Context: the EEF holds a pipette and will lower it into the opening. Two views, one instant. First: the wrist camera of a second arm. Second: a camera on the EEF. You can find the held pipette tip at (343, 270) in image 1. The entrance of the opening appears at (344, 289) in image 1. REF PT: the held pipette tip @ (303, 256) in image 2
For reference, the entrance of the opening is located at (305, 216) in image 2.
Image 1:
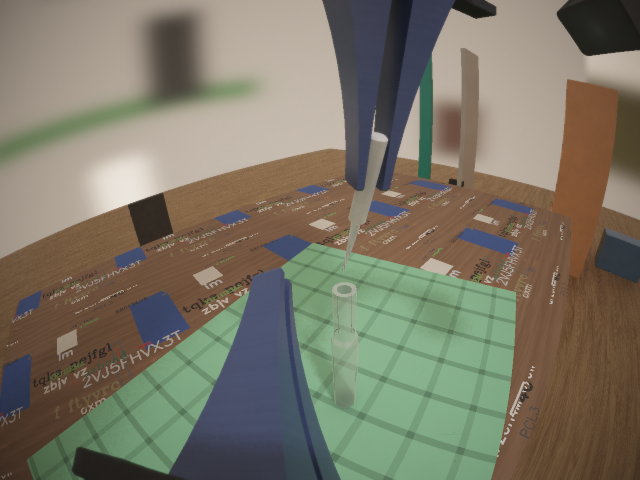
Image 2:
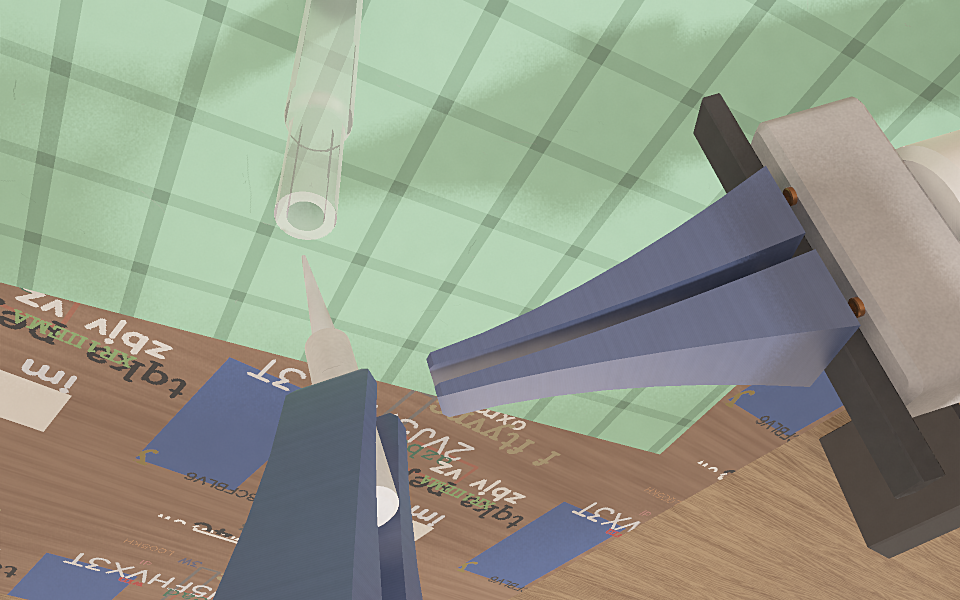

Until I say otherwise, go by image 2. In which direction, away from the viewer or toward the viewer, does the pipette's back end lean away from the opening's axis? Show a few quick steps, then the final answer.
Leading end at (303, 256)
30 mm back along its center line: (321, 325)
If it were straight, that would be at (290, 353)
The difference has a component of 25.6 px toward the viewer
At about 3.29 px/mm, that's 25.6 / 3.29 = 7.8 mm
Its back end leans asin(7.8 / 30) = 15° that way, so its leading end points away from the viewer
=> Toward
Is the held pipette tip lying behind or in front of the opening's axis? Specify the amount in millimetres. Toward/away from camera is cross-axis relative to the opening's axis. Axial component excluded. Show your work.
Image 2: leading end at (303, 256), opening at (305, 216)
Image 1: leading end at (343, 270), opening at (344, 289)
Let g be the gap along the axis, d the offset away from image 2's camera, and s the offset to the right in image 2
s ≈ 0.8 mm
In image 2 it looks 9.4 mm out along the axis: 0.63 g + 0.77 d = 9.4
In image 1 it looks -0.5 mm across the axis (right is positive): -0.96 d - 0.28 s = -0.5
Solving: g = 14.6 mm, d = 0.3 mm
=> Behind, 0.3 mm
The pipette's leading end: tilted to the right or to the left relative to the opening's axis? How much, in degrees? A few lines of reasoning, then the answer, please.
Leading end at (303, 256)
30 mm back along its center line: (321, 325)
If it were straight, that would be at (290, 353)
The difference has a component of 26.6 px to the right
At about 4.99 px/mm, that's 26.6 / 4.99 = 5.3 mm
Its back end leans asin(5.3 / 30) = 10° that way, so its leading end points to the left
=> Left, 10°
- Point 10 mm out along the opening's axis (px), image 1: (344, 276)
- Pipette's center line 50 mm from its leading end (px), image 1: (362, 198)
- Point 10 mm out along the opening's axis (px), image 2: (301, 242)
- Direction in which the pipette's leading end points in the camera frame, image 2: [-0.30, -0.51, 0.81]
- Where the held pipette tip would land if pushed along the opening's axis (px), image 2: (308, 217)
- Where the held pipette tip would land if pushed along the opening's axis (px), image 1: (343, 290)
